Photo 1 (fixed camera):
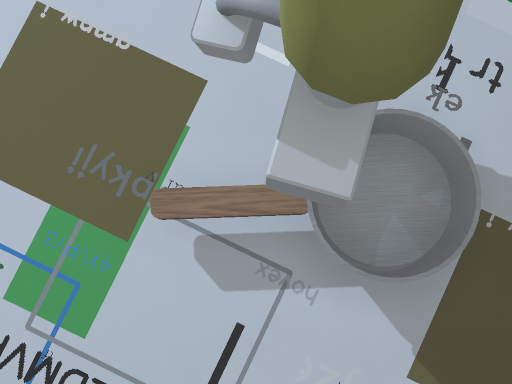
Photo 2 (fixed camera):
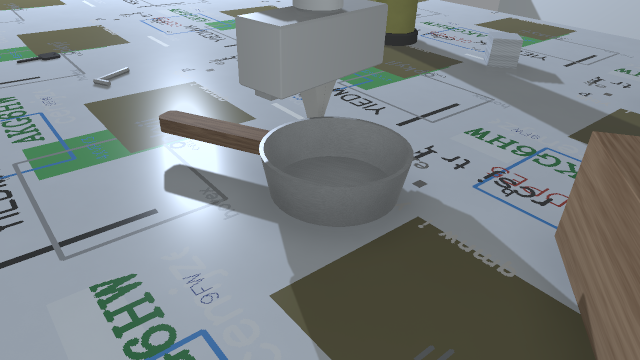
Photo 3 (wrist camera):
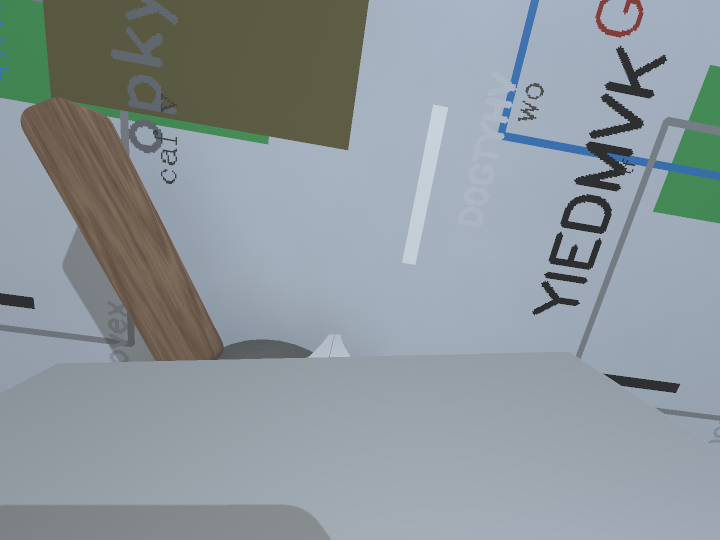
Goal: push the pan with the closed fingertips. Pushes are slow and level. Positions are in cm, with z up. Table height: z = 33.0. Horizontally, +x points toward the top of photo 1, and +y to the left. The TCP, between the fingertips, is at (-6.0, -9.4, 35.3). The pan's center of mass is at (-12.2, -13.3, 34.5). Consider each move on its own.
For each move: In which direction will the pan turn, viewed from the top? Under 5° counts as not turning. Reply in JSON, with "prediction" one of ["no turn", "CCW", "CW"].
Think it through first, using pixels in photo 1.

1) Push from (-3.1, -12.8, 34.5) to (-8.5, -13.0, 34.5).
Center of mass: (374, 198)
Path: (365, 81) to (369, 150)
Looking along the push, its line passes 0.2 cm right of the center of mass.
That leaves almost no lever to turn it.
Answer: {"prediction": "no turn"}

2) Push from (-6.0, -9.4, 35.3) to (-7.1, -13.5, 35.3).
Center of mass: (374, 198)
Path: (322, 115) to (377, 131)
Looking along the push, its line passes 4.9 cm left of the center of mass.
Pushing on the left turns it clockwise.
Answer: {"prediction": "CW"}
